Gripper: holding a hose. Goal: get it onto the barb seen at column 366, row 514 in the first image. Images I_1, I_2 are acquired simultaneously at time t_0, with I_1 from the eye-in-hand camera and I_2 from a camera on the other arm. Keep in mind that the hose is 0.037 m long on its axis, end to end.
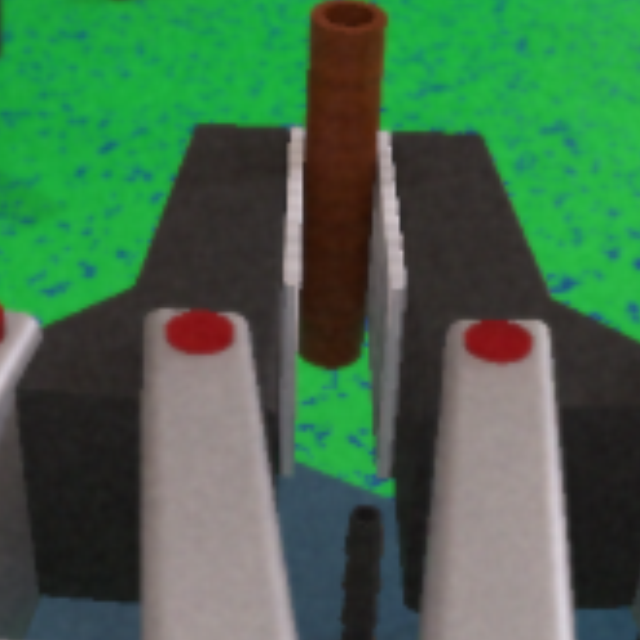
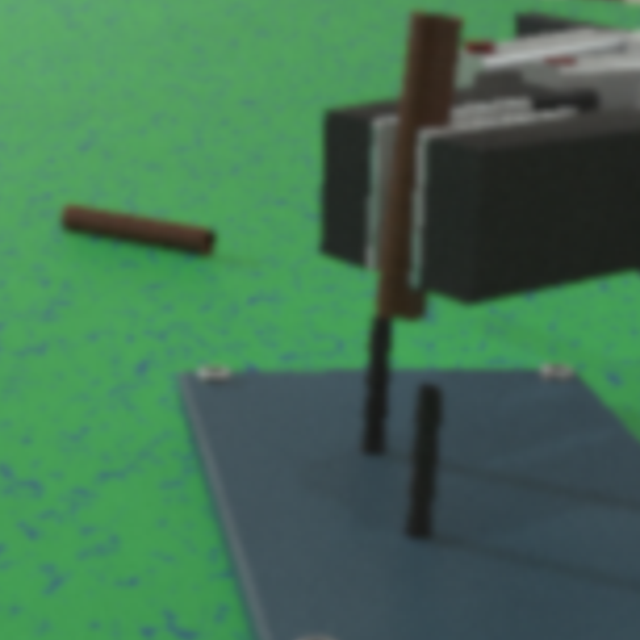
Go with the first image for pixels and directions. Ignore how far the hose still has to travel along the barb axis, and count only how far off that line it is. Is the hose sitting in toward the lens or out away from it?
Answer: out

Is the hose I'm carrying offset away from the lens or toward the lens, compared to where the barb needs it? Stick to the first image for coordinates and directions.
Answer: It's offset away from the lens.

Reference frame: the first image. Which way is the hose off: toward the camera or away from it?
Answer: Away from the camera, 10.3 mm.

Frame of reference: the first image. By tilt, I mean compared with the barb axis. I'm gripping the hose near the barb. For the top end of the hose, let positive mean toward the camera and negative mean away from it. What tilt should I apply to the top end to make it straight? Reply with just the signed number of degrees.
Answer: -5

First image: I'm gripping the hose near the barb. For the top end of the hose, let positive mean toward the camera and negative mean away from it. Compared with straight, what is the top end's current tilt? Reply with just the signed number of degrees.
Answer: 5

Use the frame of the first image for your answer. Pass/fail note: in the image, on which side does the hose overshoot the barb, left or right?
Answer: Left

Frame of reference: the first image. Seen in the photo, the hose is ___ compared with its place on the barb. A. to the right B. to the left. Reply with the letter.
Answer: B
